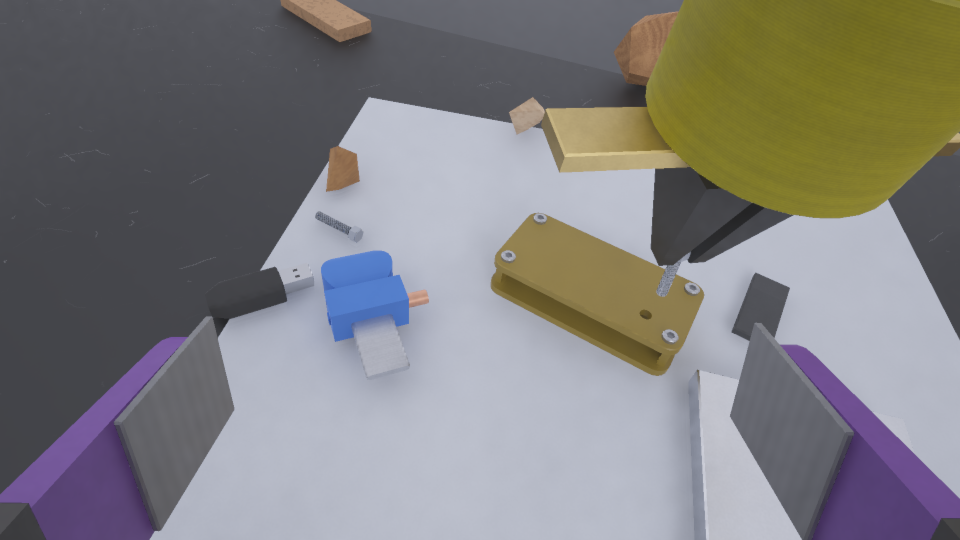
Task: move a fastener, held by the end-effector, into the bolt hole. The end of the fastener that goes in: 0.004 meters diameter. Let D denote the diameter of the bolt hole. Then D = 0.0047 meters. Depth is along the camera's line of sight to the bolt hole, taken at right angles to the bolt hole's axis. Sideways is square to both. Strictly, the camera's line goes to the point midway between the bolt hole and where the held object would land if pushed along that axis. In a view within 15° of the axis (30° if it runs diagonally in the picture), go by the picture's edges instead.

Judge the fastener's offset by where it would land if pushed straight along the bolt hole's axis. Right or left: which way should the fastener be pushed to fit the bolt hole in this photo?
It should be pushed to the left.
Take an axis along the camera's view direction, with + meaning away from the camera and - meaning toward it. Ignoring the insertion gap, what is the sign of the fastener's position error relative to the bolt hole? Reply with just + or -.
+
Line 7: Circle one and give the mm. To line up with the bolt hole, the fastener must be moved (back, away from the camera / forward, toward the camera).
Forward, toward the camera, 2.4 mm
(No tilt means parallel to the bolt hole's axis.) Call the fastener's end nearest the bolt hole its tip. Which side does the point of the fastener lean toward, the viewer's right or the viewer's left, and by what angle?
The viewer's right, 3°
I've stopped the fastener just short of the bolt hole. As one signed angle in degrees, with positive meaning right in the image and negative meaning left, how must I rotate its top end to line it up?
3°
